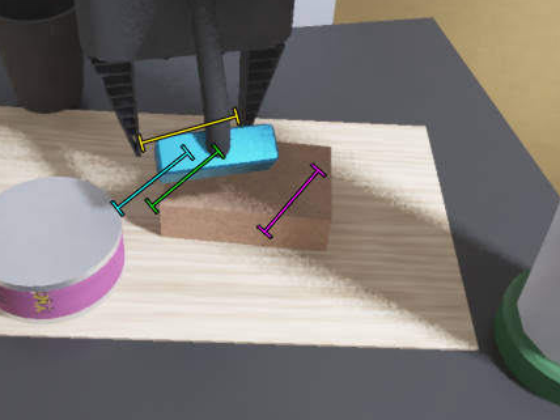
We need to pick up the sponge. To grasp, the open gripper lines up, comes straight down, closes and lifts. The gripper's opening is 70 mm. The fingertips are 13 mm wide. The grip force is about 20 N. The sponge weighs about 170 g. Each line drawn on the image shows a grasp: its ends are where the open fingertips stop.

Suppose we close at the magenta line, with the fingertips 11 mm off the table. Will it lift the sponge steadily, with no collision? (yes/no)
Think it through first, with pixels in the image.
Open fingertips: [264, 231] and [318, 170]
Way in: a finger hits the sponge at [329, 154].
Answer: no
